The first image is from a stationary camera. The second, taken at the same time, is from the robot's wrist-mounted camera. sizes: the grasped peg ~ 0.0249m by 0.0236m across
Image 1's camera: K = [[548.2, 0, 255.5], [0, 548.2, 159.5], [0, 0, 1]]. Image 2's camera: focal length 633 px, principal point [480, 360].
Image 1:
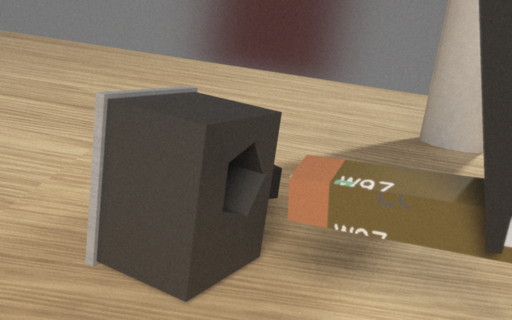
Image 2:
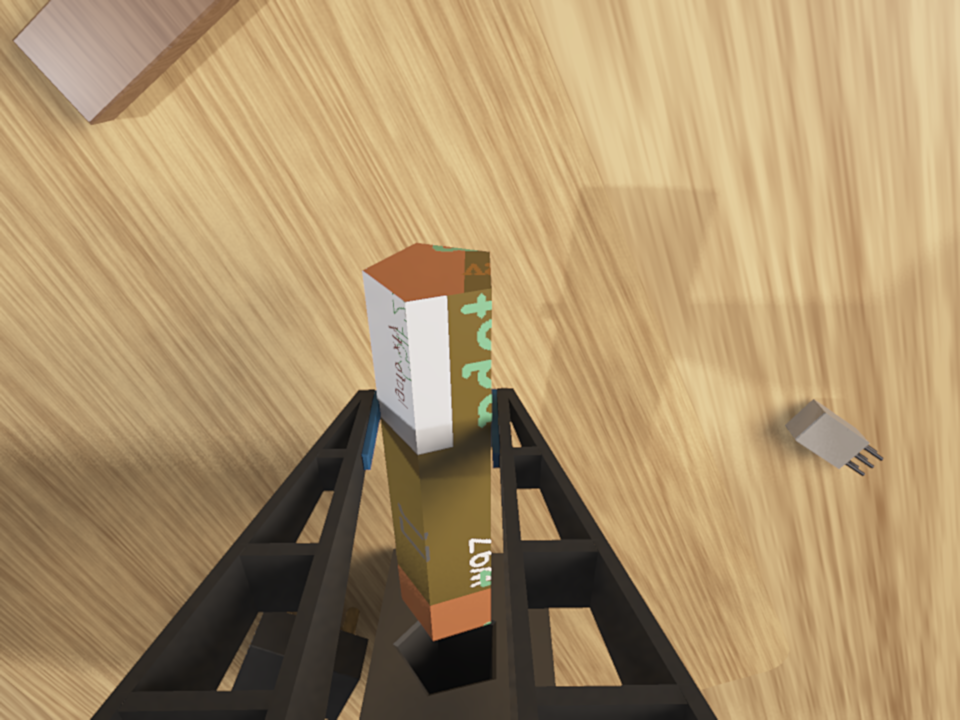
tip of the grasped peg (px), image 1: [301, 191]
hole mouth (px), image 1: [244, 181]
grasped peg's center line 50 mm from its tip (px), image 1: [447, 215]
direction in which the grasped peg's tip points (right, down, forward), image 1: [-0.88, -0.13, 0.46]
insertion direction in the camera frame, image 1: [-0.85, -0.24, 0.46]
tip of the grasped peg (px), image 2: [450, 597]
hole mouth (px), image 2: [450, 646]
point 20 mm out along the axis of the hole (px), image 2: [450, 597]
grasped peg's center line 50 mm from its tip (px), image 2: [443, 459]
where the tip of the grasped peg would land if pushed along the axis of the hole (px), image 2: [449, 655]
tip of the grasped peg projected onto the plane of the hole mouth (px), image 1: [245, 174]
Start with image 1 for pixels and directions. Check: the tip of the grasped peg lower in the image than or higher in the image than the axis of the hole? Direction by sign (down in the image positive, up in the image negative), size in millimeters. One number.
-3
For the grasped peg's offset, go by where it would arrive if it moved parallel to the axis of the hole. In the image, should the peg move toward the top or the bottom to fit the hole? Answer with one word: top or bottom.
bottom
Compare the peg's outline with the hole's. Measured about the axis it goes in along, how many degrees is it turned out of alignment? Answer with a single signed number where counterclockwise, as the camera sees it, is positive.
+2.1 degrees
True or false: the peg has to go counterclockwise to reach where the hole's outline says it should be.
False.
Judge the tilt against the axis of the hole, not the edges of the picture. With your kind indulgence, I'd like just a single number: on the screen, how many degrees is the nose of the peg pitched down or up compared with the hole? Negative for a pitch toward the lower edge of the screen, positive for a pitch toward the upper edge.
-7.0°
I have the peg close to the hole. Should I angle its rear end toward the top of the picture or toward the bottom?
Bottom
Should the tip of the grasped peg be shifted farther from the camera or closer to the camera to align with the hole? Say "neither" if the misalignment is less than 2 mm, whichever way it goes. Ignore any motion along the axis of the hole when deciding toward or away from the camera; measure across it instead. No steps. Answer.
neither
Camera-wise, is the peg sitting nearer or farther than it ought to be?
nearer
